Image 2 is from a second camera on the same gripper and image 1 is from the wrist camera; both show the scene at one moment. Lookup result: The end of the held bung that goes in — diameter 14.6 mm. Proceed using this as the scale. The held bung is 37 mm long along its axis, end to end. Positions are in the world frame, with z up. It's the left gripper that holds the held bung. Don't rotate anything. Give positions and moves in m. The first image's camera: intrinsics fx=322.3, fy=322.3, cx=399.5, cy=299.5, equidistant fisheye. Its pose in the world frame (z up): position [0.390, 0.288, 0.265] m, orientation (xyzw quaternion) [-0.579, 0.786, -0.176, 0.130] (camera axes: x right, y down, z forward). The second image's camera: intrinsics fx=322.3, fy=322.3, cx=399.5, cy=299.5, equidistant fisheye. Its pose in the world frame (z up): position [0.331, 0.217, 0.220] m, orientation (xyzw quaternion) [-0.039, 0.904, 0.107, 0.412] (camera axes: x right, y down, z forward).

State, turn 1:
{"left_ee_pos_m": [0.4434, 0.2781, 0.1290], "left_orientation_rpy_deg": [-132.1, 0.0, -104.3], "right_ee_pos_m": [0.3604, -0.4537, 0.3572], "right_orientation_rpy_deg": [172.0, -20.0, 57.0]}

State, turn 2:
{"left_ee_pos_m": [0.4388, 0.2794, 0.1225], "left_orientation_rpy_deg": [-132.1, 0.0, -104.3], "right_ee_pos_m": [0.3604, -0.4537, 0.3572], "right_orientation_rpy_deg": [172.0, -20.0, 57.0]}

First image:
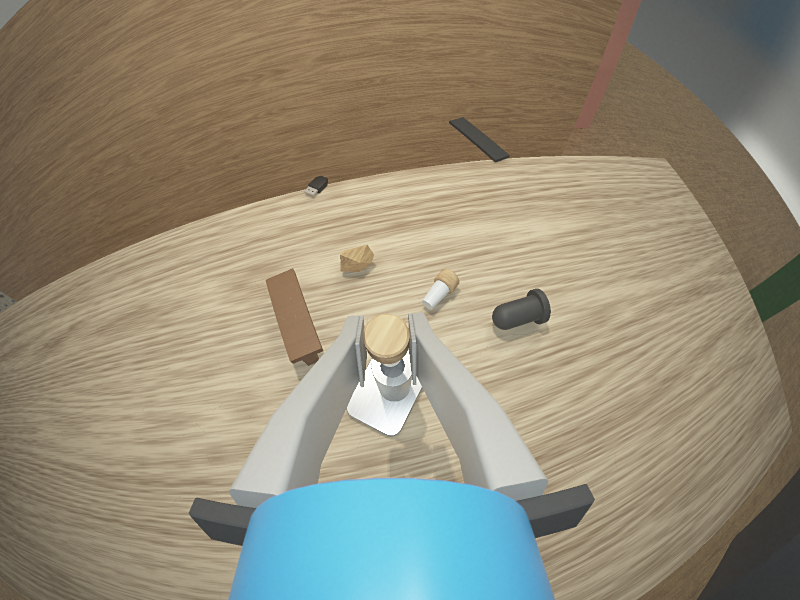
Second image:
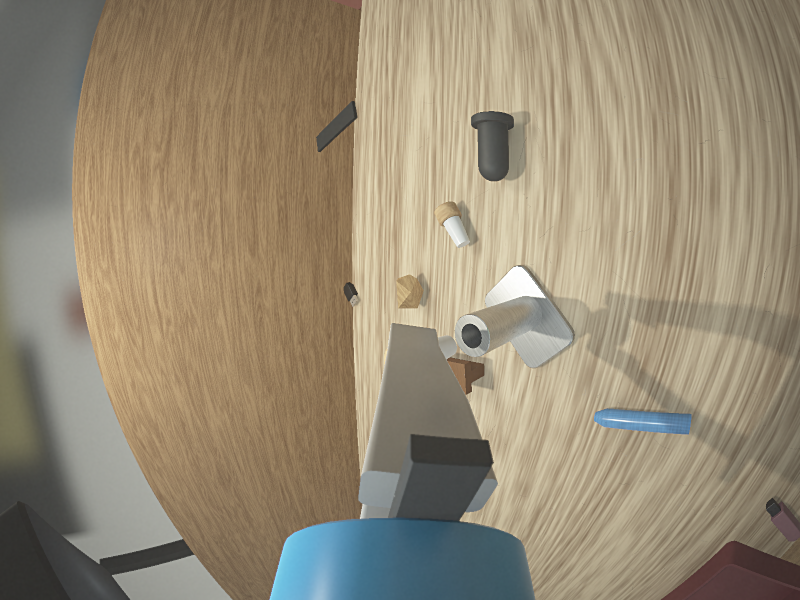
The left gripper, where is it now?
[0.4388, 0.2794, 0.1225]

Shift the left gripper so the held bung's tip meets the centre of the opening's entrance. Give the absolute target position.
[0.4382, 0.2788, 0.1030]

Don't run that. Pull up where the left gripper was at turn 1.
[0.4434, 0.2781, 0.1290]
